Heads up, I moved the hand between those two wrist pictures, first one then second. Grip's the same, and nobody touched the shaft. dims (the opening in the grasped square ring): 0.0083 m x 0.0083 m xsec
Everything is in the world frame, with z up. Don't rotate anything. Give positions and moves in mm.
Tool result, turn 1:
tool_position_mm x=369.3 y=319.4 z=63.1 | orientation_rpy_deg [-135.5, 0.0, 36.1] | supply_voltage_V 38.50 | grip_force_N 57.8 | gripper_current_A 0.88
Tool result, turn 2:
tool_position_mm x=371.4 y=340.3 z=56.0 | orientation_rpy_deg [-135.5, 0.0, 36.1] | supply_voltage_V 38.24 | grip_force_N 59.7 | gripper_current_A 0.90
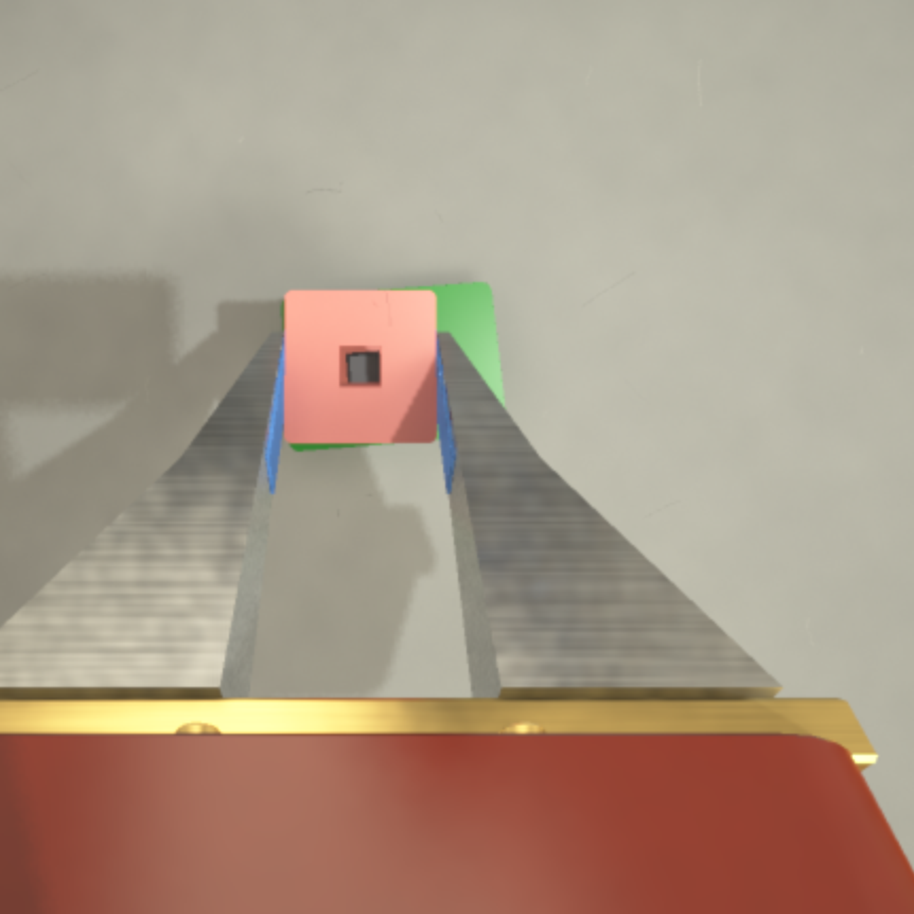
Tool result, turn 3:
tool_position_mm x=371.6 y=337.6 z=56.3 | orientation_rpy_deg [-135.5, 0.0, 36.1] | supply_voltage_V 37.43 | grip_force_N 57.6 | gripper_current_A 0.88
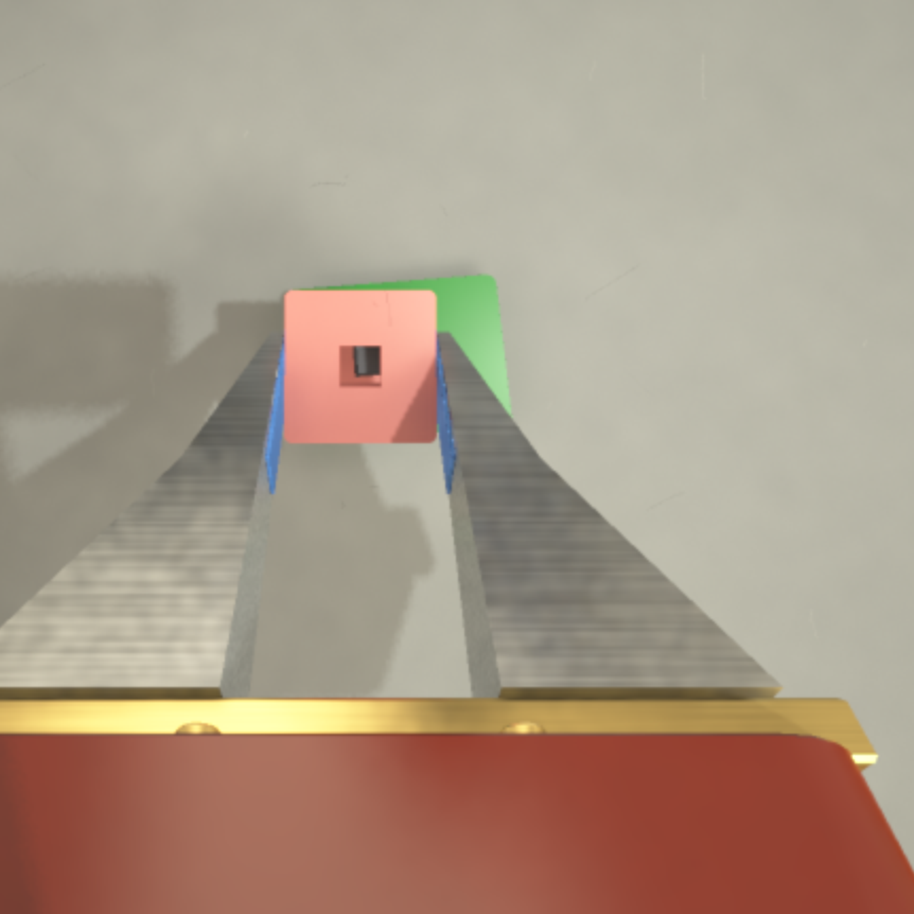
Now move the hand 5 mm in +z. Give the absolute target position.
x=371.6 y=337.6 z=61.3
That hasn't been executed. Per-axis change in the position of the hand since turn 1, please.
x=2.3 y=18.2 z=-6.8
